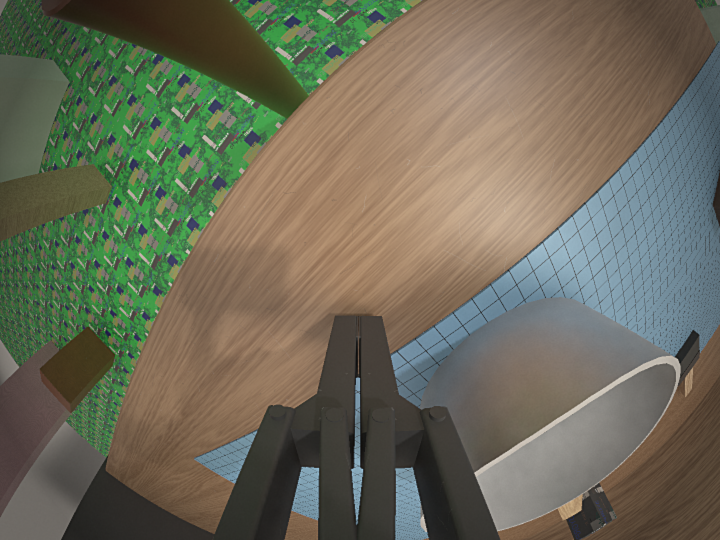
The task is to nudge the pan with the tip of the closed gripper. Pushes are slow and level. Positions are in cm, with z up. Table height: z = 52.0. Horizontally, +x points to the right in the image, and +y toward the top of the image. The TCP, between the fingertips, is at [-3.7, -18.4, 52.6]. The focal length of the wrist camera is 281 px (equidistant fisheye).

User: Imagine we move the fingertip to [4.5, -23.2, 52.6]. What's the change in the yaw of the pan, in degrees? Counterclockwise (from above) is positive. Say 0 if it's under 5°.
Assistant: 0

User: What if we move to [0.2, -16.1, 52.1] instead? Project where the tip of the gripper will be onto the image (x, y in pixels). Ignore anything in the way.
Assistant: [448, 283]
